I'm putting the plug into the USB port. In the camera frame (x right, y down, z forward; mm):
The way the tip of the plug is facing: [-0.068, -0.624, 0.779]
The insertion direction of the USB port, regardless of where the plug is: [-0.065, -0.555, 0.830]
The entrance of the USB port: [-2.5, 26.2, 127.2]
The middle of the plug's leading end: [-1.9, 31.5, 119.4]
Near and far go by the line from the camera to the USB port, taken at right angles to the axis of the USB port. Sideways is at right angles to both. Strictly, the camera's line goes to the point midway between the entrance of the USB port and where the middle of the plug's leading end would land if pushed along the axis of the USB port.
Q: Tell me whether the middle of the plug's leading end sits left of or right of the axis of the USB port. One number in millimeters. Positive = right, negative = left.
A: 0.0
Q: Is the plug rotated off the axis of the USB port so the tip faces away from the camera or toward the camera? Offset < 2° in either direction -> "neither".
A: Toward
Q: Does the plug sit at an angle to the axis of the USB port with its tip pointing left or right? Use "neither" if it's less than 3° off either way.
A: neither
